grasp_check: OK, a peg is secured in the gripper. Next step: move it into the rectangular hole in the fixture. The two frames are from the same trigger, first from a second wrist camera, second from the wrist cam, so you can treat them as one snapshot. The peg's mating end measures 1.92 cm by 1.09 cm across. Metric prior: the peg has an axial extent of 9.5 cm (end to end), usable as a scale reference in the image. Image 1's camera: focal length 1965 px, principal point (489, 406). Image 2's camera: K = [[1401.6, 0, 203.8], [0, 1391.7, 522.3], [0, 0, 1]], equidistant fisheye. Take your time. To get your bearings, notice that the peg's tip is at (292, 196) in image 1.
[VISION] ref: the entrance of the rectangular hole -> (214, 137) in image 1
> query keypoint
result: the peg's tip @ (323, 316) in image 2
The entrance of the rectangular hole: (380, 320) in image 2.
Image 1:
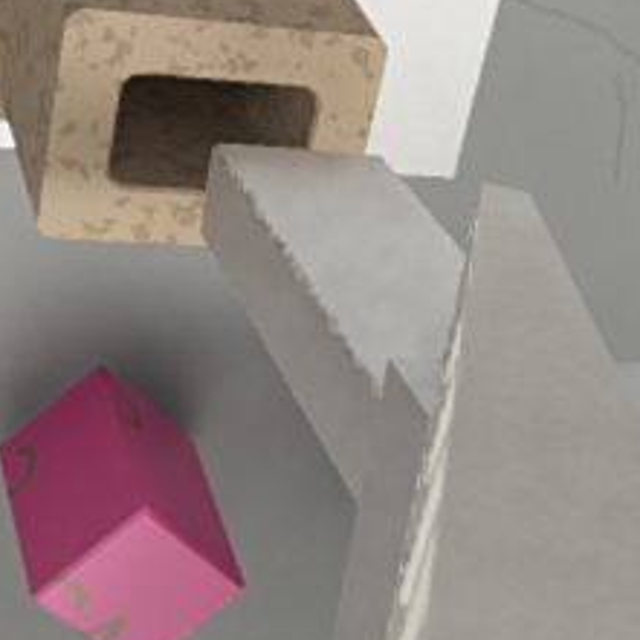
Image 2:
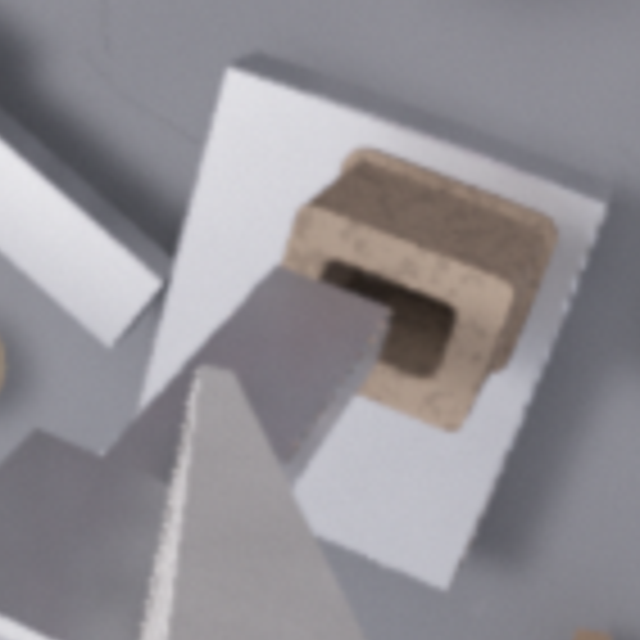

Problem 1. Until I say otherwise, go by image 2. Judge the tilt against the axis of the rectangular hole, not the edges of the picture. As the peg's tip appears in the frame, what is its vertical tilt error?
Tip tilted up
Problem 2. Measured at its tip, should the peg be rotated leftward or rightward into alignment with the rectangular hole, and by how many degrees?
Leftward, 2°
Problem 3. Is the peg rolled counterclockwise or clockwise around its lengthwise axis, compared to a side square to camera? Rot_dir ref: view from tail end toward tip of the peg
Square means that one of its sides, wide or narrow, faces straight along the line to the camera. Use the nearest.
counterclockwise
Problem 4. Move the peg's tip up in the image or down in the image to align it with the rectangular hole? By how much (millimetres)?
3.1 mm down
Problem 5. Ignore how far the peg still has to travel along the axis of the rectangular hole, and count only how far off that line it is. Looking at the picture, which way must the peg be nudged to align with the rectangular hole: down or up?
Down
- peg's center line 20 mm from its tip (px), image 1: (346, 272)
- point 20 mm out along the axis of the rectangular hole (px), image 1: (256, 227)
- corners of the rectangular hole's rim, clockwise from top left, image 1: (123, 73), (321, 89), (297, 197), (106, 186)
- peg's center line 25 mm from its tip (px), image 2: (262, 394)
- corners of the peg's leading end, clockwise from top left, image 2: (272, 262), (393, 310), (373, 370), (256, 323)
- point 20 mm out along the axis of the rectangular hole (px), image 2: (343, 365)
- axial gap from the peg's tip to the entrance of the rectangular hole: 10.0 mm
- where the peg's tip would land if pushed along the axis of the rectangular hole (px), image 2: (342, 296)
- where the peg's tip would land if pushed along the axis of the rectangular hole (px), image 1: (270, 153)
